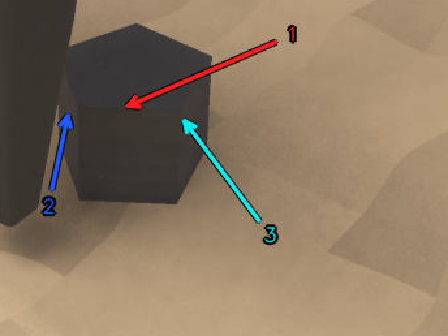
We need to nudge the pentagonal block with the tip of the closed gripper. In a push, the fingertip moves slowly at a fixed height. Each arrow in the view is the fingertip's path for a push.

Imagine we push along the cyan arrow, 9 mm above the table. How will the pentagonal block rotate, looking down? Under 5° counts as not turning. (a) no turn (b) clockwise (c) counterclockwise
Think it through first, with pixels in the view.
The push goes from (258, 220) to (184, 121).
In the view, it goes mostly up.
The center of mass is at (131, 115). Projected to the push's height, it's at (131, 133).
The push's line passes right of the center of mass.
Pushing up, right of the center of mass, turns it counterclockwise.
Answer: c
